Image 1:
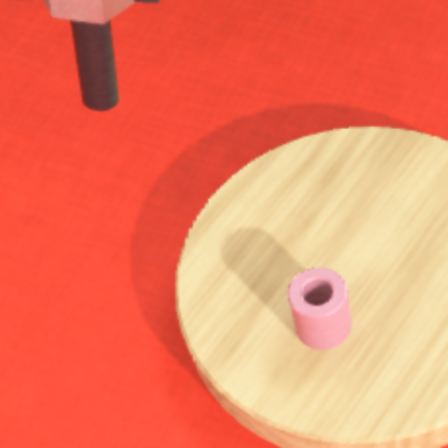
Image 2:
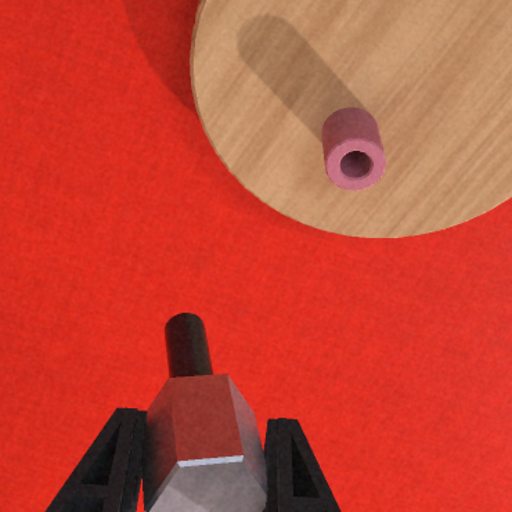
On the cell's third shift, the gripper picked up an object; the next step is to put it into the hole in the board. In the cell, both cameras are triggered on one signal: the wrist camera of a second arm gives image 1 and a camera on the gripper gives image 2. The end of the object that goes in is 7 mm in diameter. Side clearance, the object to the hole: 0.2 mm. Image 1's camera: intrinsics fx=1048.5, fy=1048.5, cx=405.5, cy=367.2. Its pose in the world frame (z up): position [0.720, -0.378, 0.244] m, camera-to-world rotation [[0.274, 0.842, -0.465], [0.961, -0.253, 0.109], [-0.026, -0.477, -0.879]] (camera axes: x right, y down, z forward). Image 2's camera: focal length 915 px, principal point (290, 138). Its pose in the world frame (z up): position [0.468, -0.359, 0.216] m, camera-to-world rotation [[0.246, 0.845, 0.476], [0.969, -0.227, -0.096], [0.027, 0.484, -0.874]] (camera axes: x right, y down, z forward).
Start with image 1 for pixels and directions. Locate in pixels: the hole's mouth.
(317, 291)

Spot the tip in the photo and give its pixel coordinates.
(101, 102)

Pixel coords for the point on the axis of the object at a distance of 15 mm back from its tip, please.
(92, 37)

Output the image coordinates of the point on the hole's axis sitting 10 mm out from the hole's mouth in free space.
(312, 268)

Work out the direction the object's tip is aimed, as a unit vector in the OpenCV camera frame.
[-0.13, 0.58, 0.81]

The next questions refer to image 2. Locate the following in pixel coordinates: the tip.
(184, 327)

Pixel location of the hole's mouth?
(355, 165)

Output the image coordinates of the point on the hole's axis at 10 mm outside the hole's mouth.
(359, 188)

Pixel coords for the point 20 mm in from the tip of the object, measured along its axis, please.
(194, 399)

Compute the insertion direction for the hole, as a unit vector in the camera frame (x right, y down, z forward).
[-0.03, -0.48, 0.87]

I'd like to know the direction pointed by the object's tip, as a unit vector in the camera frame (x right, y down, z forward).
[-0.19, -0.37, 0.91]

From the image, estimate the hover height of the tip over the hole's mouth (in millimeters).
62.3

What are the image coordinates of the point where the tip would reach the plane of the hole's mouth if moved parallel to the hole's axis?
(204, 149)

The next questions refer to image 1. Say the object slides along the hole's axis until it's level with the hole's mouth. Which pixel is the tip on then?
(172, 280)

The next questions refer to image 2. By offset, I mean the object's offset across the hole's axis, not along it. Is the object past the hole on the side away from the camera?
No

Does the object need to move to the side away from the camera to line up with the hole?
Yes

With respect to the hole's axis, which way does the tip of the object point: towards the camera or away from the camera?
Away

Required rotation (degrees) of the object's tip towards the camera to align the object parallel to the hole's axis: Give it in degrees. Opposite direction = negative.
7

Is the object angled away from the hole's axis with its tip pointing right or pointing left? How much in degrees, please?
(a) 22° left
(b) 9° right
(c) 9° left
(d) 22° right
c

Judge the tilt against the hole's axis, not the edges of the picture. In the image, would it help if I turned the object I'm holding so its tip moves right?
Yes
